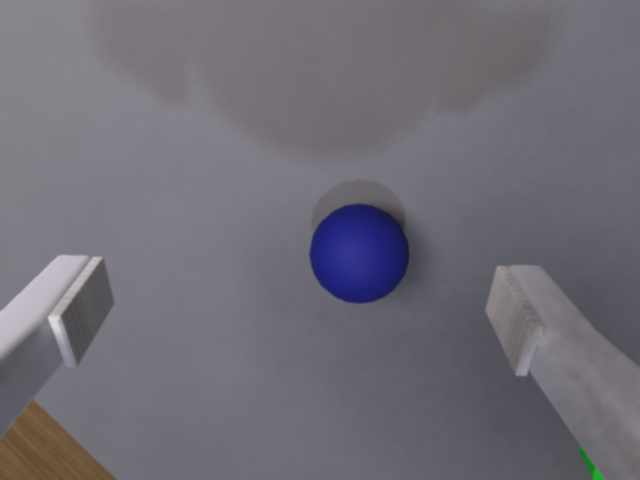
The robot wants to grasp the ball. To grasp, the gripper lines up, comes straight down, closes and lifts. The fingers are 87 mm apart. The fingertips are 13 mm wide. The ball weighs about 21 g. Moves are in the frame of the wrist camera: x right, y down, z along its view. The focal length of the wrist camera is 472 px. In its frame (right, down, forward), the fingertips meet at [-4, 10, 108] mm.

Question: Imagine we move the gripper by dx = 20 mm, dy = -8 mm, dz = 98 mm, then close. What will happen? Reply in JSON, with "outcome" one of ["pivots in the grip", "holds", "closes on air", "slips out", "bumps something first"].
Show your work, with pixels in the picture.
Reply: Open fingertips: [256, 243] and [455, 247]
Their height above the table: 9 mm
Way in: clear.
The fingers overlap it by 32 mm from their tips.
Width at the pads: 41 mm
Once gripped, the pads press on it head-on.
Weight: about 21 g
Center of mass: [359, 253], 3 mm horizontally from the middle of where it's gripped
The pads can hold that.
Answer: {"outcome": "holds"}
